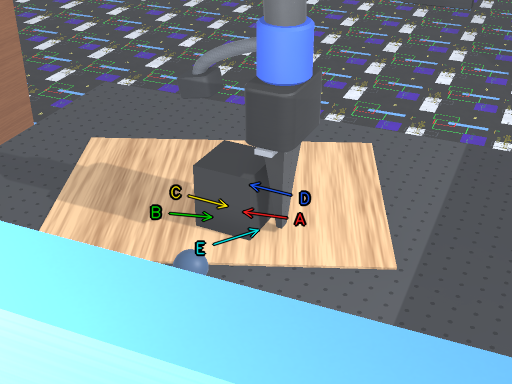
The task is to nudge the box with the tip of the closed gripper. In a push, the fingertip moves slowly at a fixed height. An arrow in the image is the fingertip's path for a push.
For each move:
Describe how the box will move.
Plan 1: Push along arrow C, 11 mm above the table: It slides along with almost no turn.
